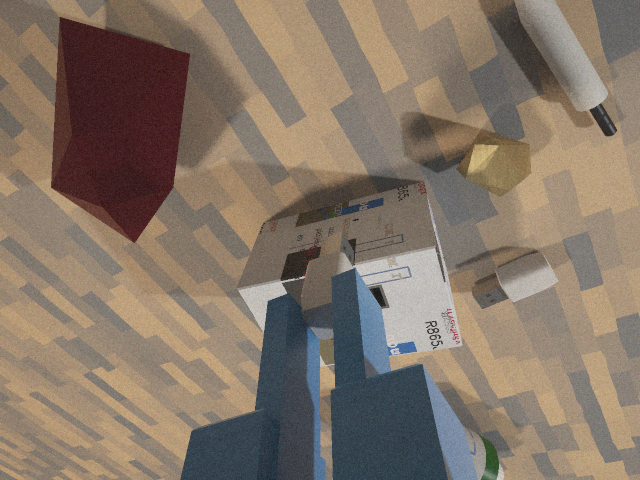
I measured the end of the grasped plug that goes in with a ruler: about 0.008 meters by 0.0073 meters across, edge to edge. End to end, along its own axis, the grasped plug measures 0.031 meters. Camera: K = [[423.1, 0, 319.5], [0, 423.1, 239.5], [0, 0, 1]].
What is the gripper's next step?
Roll the grasped plug 7.5 degrees clockwise, as seen from its back end. Shift the grasped plug 12 mm to the right and 22 mm further from the camera. Then guide it straight in.
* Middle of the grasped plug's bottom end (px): [337, 245]
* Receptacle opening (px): [371, 298]
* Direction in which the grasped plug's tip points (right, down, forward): [0.11, -0.58, 0.81]
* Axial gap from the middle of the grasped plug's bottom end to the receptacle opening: 2 mm
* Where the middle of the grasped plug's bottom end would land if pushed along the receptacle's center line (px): [337, 242]
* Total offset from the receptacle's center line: 25 mm
